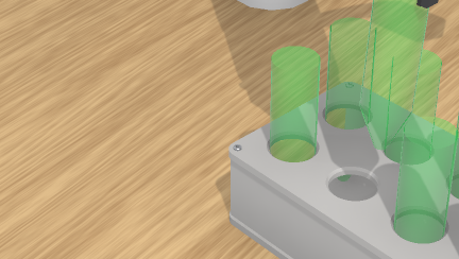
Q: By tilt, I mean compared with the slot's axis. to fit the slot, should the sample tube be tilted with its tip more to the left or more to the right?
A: right
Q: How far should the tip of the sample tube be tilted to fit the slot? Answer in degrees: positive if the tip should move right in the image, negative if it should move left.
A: +3°
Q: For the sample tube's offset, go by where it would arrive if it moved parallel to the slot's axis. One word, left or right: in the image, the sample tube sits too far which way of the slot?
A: right
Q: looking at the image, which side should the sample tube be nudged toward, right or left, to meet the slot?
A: left
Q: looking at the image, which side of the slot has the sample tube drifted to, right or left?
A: right
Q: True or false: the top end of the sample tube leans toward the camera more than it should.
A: False
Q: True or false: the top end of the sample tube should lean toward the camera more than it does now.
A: True
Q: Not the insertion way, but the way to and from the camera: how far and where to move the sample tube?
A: 14.9 mm farther from the camera
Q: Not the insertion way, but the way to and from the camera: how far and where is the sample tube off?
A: 14.9 mm too close to the camera
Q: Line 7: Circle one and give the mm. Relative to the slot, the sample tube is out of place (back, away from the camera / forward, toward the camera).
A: Forward, toward the camera, 14.9 mm
